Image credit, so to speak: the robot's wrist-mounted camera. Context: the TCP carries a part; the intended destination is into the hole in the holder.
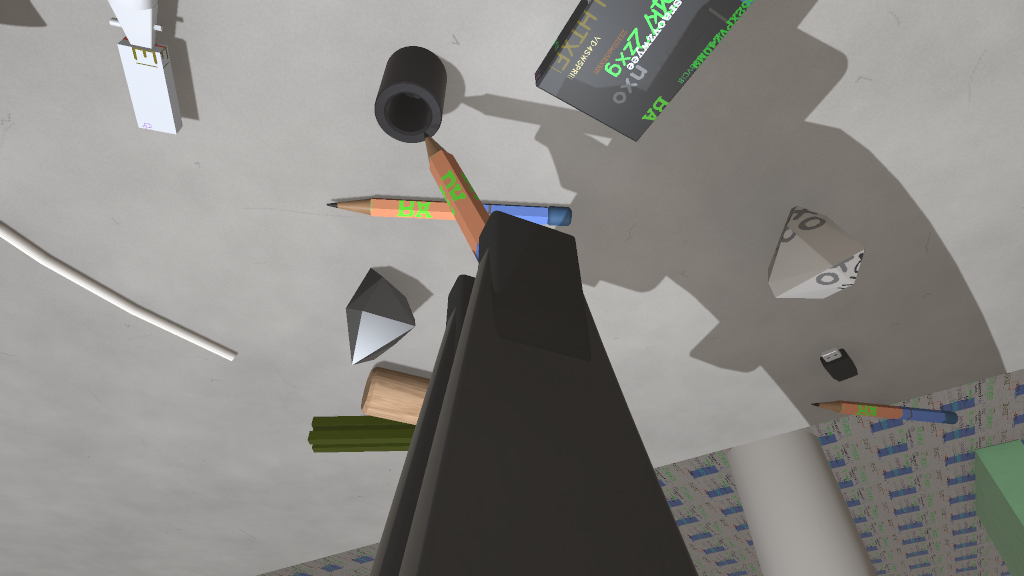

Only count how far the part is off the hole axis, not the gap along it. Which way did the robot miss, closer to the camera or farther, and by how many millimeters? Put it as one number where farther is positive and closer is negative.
+1.5 mm
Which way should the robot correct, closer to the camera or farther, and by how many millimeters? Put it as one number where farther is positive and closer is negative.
-1.5 mm
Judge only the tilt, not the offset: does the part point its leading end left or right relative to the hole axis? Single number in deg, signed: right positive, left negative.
-19
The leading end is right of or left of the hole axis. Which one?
right
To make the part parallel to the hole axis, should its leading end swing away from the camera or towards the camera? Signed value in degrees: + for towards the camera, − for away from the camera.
8
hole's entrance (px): [408, 114]
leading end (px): [424, 133]
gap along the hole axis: 5.6 mm
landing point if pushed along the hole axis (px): [426, 123]
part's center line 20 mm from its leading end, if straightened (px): [418, 172]
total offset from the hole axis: 5.9 mm
